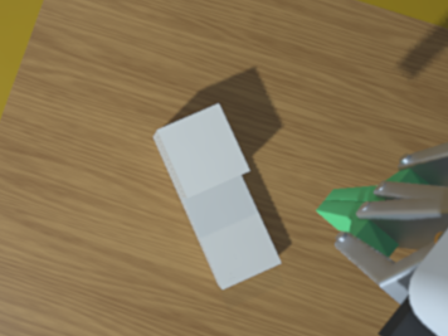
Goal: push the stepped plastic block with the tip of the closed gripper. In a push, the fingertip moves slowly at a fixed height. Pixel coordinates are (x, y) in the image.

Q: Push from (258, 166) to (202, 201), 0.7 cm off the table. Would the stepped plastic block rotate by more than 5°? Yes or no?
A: Yes
